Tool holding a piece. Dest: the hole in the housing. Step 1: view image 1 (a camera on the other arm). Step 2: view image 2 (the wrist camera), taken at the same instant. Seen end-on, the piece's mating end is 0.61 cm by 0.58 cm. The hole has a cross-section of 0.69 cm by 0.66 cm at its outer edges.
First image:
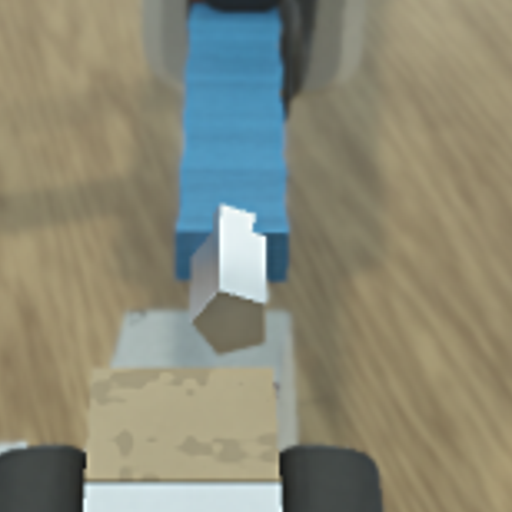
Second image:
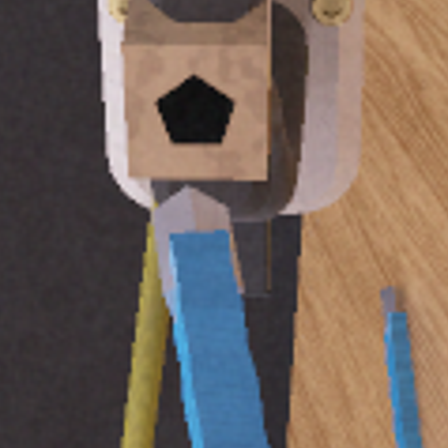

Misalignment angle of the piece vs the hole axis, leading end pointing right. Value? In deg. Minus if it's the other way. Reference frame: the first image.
-1
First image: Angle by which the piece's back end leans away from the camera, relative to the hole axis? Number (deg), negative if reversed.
7
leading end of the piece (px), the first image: (231, 323)
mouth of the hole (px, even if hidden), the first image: (182, 431)
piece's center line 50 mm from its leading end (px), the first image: (233, 47)
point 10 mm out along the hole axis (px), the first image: (182, 338)
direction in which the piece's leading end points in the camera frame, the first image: [-0.03, 0.60, -0.80]
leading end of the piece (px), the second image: (189, 218)
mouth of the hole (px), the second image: (195, 113)
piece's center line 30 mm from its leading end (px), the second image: (226, 436)
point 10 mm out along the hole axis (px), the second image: (190, 168)
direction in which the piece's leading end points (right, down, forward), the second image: [-0.13, -0.63, 0.76]
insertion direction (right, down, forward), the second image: [0.00, -0.62, 0.79]
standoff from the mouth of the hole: 11.5 mm
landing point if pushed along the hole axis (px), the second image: (195, 153)
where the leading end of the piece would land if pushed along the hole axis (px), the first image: (234, 429)
